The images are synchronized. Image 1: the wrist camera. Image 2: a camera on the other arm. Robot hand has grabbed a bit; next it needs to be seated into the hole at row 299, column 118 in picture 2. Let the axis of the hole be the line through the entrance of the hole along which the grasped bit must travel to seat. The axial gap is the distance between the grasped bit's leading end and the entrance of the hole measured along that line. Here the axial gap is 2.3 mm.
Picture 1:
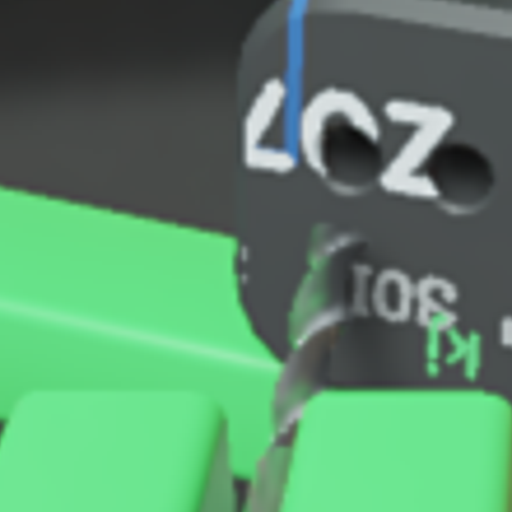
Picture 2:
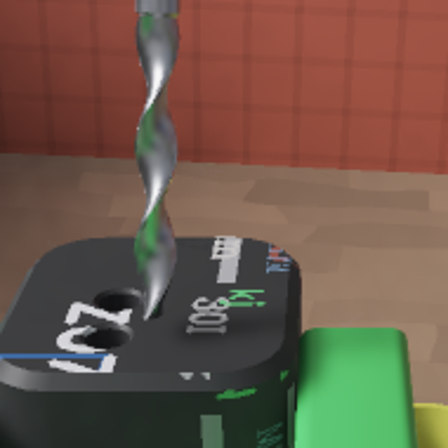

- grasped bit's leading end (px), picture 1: (340, 236)
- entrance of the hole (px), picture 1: (458, 178)
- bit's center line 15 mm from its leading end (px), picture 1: (316, 348)
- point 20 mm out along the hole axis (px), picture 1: (373, 302)
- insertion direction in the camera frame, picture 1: [0.21, -0.45, 0.87]
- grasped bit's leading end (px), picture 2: (154, 314)
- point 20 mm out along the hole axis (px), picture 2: (102, 120)
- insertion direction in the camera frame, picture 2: [0.00, 0.89, 0.46]
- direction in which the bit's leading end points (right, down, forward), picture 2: [-0.05, 0.96, 0.27]
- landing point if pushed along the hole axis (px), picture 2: (155, 333)
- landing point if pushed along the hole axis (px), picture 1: (350, 223)
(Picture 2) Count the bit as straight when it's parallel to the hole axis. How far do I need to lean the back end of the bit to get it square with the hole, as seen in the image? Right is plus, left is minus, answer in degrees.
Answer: -5°
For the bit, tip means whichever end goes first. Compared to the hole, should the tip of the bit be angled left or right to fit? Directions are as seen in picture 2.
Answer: Right.
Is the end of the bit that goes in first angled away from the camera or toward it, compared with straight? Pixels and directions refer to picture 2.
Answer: toward
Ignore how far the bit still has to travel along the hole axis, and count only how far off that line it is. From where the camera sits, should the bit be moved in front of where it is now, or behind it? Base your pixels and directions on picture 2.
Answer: behind
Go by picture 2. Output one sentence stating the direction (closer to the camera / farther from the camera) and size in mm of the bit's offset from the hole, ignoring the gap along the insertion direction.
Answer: The bit is 8.4 mm closer to the camera.
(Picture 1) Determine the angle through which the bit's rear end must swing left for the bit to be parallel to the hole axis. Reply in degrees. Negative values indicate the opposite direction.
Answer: 12
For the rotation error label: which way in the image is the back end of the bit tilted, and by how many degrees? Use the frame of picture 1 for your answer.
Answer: Right, 12°
